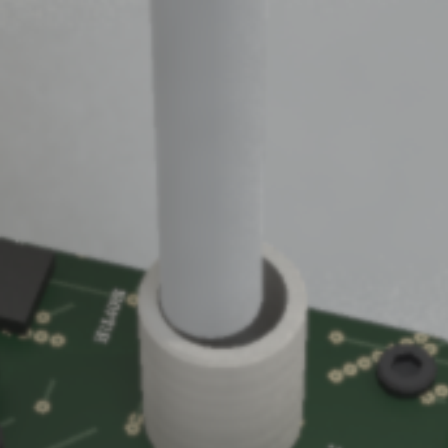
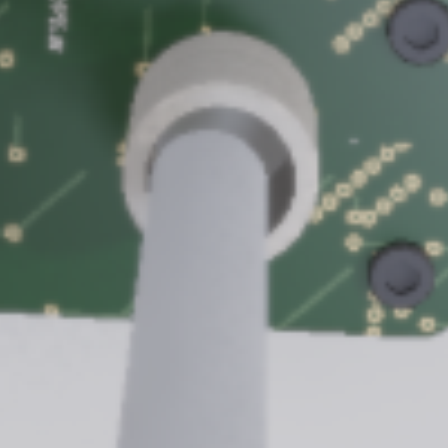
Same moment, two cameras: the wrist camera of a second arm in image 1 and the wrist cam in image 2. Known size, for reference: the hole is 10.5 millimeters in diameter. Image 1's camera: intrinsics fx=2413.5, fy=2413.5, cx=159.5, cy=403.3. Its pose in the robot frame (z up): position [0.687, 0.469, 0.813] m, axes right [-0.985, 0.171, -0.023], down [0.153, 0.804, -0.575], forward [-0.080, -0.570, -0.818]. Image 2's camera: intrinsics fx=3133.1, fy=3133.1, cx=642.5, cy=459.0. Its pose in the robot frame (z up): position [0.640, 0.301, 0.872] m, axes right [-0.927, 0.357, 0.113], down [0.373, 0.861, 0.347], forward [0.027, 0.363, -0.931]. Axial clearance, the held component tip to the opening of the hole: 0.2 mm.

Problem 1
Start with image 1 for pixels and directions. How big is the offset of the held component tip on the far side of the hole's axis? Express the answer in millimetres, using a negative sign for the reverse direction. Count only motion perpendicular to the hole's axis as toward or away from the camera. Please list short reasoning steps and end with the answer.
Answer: Image 1: tip at (211,297), hole at (222,296)
Image 2: tip at (208,186), hole at (220,179)
Let g be the gap along the axis, d the offset away from image 1's camera, and s the offset to the right in image 1
s ≈ -0.9 mm
In image 1 it looks -0.1 mm out along the axis: 0.61 g + 0.79 d = -0.1
In image 2 it looks 0.5 mm out along the axis: 0.26 g - 0.93 d - 0.27 s = 0.5
Solving: g = 0.1 mm, d = -0.2 mm
Answer: -0.2
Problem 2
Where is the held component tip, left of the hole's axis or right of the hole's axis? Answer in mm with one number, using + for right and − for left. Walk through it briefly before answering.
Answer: Tip at (211,297), hole at (222,296)
Gap along the axis ≈ 0.2 mm
Pushed straight in, it lands at (211,298)
Its miss has a component of 11.5 px left
Scale that way ≈ 12.53 px/mm
Offset = 11.5 / 12.53 = 0.9 mm
Answer: -0.9
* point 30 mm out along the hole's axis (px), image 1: (221,33)
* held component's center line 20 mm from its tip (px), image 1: (209,130)
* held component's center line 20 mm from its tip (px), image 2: (203,269)
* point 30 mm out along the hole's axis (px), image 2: (214,310)
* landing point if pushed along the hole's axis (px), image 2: (208,185)
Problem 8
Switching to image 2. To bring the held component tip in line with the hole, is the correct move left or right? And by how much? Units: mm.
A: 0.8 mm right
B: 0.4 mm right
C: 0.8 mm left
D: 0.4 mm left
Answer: A
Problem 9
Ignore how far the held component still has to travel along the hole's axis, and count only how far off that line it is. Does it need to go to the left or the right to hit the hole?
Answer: right
